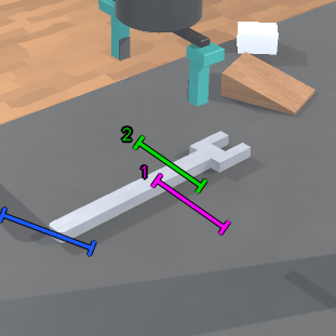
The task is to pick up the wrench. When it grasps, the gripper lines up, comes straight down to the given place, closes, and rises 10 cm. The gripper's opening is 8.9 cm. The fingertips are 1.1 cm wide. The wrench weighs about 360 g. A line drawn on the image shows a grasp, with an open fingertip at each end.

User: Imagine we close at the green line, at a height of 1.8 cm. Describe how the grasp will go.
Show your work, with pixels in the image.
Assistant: Open fingertips: (138, 142) and (201, 186)
Way in: clear.
Between the pads: nothing. They close 0.7 cm short of it.
Answer: The fingers miss it, and close on air.
